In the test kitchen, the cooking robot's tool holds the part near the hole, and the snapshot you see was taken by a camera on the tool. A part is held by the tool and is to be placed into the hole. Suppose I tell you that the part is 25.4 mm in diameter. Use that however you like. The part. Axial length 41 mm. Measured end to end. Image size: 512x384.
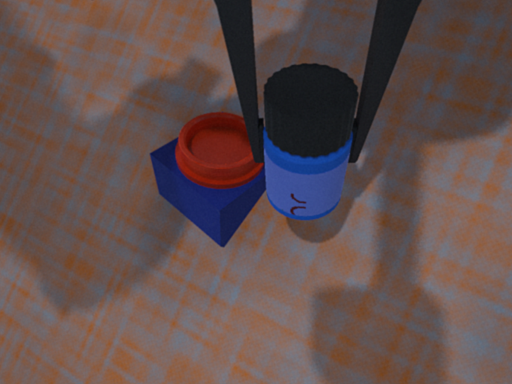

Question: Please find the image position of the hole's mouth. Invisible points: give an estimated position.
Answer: (220, 138)
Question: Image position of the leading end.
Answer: (303, 193)
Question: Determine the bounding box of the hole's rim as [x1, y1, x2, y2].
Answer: [185, 115, 255, 162]
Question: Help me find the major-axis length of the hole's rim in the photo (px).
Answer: 70
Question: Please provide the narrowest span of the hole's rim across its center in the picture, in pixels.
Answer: 47
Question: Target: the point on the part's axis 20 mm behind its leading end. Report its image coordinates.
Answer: (306, 151)
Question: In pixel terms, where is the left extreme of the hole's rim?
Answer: (185, 134)
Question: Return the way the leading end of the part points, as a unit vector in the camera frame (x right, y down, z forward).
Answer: [0.00, 0.59, 0.81]
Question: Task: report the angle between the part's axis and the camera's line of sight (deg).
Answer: 40
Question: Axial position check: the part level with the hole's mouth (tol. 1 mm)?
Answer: no
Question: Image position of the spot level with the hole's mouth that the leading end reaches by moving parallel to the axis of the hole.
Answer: (299, 209)
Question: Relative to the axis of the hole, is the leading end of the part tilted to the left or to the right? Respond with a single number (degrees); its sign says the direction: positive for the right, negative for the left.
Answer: 7
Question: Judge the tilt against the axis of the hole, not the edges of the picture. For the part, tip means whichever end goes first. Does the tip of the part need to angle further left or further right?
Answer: Further left
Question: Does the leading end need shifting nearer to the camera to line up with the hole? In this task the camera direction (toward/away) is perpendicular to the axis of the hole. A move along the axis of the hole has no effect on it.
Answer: no
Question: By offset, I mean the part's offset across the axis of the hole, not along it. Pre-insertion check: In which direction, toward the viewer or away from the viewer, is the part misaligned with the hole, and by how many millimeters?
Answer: Toward the viewer, 33.2 mm
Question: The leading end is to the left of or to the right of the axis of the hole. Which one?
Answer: right
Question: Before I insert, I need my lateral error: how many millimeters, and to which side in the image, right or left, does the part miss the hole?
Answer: 32.7 mm, right
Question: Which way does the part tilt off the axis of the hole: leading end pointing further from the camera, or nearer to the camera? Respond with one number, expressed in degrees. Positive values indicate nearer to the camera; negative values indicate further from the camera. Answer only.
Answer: 0
